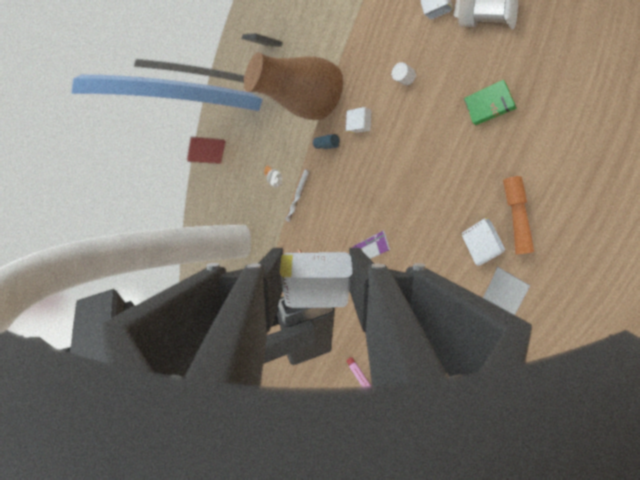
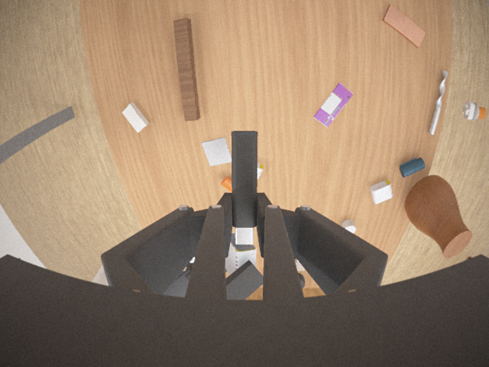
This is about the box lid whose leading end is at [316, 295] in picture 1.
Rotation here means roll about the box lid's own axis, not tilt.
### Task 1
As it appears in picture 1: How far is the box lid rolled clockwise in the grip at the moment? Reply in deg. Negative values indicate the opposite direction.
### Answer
0
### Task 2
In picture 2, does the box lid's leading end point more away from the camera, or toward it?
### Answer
Toward
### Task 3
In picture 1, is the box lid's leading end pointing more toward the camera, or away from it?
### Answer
Away
